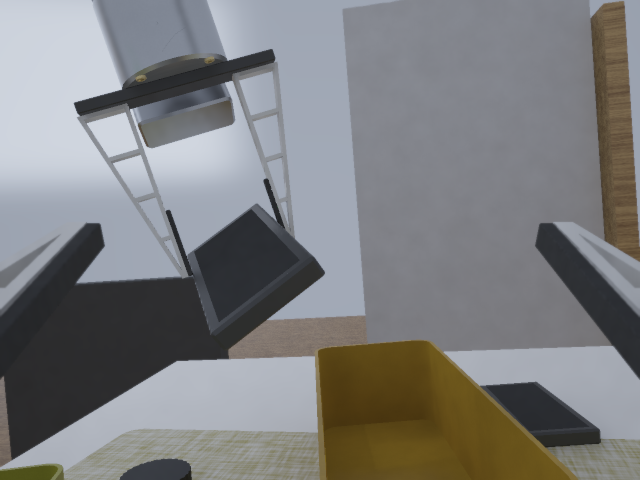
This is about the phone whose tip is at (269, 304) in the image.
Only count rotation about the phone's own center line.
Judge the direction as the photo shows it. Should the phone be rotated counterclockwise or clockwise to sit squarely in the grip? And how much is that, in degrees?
clockwise, 18.7°
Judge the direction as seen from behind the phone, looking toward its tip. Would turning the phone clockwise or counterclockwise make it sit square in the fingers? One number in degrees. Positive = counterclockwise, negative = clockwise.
18.7
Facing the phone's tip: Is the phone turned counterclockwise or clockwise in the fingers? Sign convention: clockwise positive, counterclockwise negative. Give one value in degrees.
-18.7
